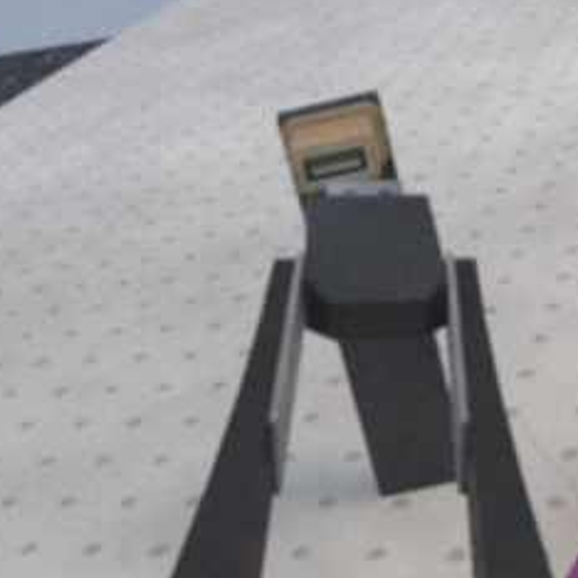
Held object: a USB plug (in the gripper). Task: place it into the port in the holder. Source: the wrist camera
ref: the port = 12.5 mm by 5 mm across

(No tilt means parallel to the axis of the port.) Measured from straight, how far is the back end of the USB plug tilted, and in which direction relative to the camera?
2°, toward the camera
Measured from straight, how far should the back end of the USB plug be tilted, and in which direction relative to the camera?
2°, away from the camera
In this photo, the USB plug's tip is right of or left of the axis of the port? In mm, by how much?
right, 5 mm
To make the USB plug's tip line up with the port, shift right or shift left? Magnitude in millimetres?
left, 5 mm
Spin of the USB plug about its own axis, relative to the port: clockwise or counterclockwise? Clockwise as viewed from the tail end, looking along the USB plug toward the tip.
clockwise
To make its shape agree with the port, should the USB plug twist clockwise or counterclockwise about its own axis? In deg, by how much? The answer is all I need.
counterclockwise, 13°
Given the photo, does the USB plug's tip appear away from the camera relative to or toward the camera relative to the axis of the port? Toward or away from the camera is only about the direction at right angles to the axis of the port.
toward
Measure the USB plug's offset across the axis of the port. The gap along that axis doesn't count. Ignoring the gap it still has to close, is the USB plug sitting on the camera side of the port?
Yes
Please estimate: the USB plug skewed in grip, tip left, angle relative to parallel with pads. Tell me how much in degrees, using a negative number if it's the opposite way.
3
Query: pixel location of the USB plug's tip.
[365, 193]
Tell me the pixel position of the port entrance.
[335, 164]
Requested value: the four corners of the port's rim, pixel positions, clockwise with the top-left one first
[300, 159], [363, 145], [369, 169], [307, 183]
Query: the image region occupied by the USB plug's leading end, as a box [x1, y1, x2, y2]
[327, 179, 402, 207]
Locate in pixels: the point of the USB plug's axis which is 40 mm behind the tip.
[375, 292]
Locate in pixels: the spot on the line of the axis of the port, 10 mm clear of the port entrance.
[334, 182]
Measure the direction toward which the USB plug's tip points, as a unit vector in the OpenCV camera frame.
[-0.06, -0.37, 0.93]
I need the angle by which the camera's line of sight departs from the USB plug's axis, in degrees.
19°
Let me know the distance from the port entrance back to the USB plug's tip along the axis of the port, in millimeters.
43 mm
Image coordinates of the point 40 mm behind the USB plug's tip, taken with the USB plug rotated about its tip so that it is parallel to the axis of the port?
[370, 301]
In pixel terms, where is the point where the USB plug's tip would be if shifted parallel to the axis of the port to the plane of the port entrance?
[361, 115]
